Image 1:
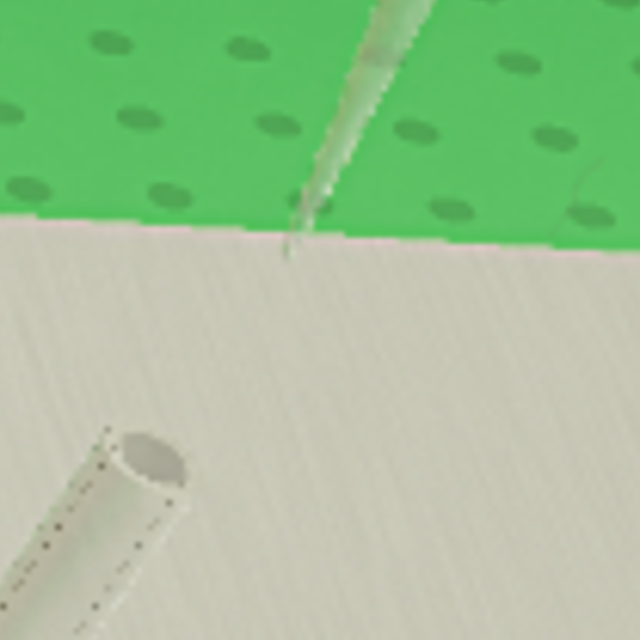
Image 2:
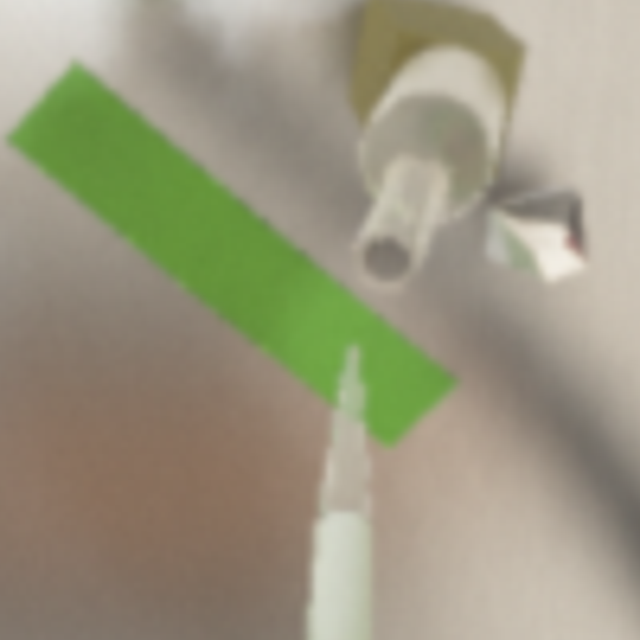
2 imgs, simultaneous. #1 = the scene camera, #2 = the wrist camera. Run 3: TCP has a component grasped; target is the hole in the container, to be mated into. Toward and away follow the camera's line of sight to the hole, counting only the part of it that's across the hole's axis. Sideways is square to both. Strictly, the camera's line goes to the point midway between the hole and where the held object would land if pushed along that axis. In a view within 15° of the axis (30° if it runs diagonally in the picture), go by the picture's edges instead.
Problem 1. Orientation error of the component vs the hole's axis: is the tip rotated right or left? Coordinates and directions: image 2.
left

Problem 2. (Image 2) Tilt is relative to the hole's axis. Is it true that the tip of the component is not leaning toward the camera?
No

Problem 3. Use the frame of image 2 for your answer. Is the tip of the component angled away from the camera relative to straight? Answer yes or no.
no

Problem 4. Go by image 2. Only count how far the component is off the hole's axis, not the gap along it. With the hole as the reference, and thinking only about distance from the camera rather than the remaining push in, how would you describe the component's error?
Further from the camera than the target
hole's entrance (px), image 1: (153, 458)
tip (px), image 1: (284, 258)
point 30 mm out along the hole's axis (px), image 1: (319, 223)
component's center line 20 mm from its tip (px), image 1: (368, 77)
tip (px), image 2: (352, 348)
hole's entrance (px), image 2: (386, 260)
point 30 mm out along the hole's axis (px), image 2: (357, 333)
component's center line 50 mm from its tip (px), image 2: (343, 568)
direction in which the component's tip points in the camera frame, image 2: [0.00, -0.32, 0.95]
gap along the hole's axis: 21.9 mm
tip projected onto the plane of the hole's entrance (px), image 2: (374, 294)
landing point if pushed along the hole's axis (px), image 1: (164, 428)

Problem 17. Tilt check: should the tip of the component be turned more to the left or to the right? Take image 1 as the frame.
left

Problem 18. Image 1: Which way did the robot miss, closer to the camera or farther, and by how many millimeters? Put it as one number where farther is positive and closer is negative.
+5.6 mm

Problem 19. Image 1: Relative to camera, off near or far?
Far
